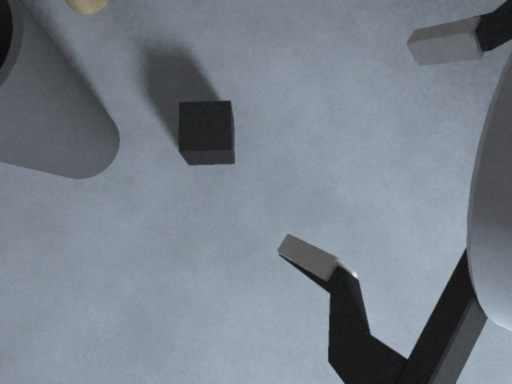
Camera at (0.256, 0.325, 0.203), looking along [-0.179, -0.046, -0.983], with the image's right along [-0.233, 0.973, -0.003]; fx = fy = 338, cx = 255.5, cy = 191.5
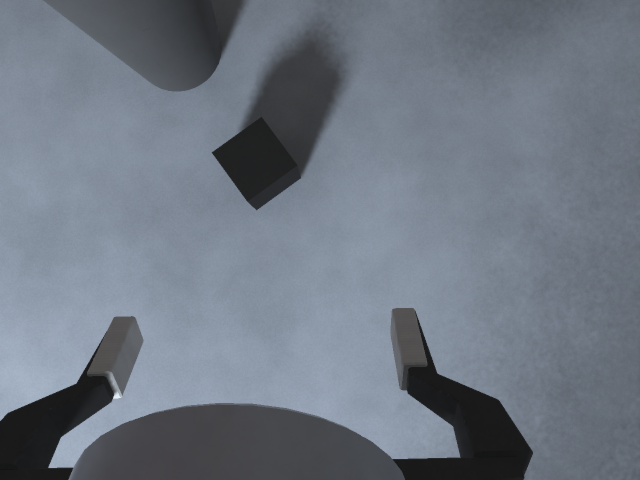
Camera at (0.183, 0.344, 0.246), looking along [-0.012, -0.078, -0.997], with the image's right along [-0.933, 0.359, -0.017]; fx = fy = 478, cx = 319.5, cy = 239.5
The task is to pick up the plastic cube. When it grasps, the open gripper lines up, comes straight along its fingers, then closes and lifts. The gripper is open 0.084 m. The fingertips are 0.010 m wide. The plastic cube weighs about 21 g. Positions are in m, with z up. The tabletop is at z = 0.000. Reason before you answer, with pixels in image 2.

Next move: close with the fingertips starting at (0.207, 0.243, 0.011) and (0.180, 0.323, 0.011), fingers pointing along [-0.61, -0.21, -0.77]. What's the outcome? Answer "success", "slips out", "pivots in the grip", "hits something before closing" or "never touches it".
Open fingertips: (211, 108) and (319, 234)
Their height above the table: 0.011 m
Way in: clear.
The fingers overlap it by 0.024 m from their tips.
Width at the pads: 0.028 m
Once gripped, the pads press on it head-on.
Weight: about 21 g
Center of mass: (258, 166)
The pads can hold that.
Answer: success
